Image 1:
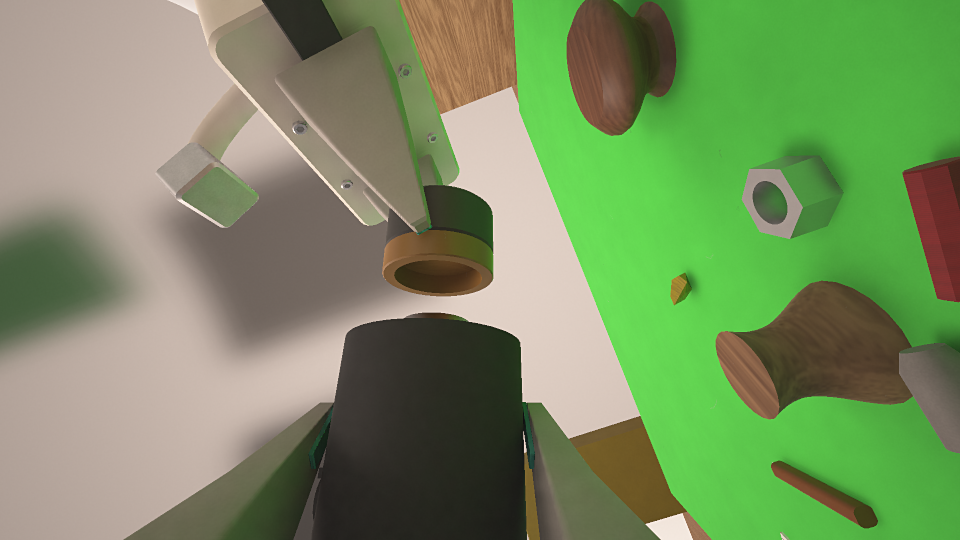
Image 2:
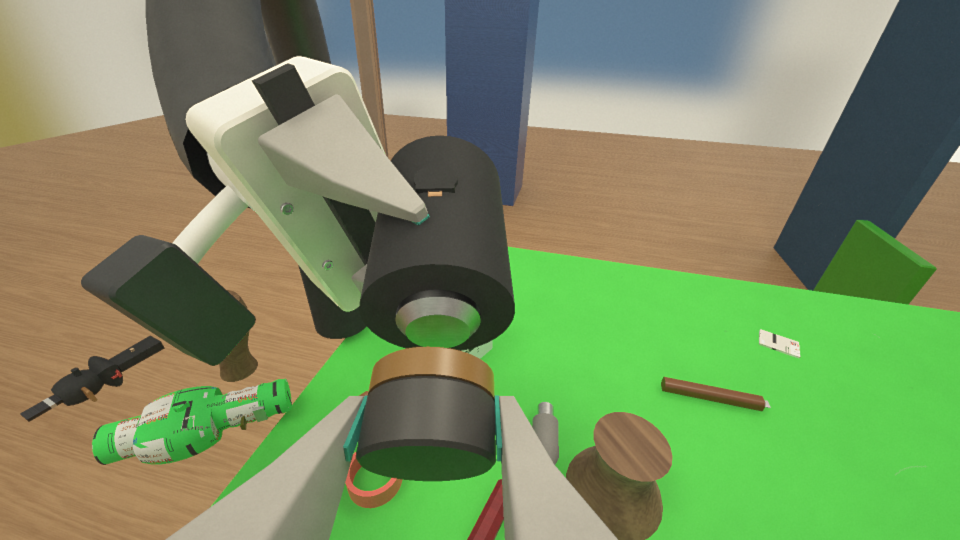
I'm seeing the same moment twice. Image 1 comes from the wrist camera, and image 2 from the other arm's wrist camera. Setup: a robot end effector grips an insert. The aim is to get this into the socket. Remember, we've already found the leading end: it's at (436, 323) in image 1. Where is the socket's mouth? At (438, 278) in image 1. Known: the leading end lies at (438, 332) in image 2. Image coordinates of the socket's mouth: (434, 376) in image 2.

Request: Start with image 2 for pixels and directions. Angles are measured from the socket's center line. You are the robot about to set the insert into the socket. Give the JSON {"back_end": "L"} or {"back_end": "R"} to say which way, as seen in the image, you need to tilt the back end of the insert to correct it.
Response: {"back_end": "R"}

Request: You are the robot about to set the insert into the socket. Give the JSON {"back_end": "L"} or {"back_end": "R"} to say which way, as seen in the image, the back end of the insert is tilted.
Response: {"back_end": "L"}
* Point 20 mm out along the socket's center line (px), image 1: (435, 340)
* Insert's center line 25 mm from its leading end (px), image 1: (430, 411)
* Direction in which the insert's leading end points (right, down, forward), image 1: [0.01, -0.90, 0.43]
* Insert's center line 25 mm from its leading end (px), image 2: (440, 272)
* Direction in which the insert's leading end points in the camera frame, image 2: [0.04, 0.76, -0.65]
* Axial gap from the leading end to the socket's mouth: 14.7 mm
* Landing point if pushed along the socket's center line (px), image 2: (434, 376)
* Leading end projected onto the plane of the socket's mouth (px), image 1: (438, 278)

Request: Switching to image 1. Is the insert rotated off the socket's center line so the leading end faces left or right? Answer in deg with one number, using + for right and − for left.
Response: 1

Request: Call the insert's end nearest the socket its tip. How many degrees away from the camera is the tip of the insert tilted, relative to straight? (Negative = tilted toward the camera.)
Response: 2°

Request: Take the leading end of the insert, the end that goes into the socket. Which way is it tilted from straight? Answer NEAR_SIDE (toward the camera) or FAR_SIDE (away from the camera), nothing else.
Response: FAR_SIDE
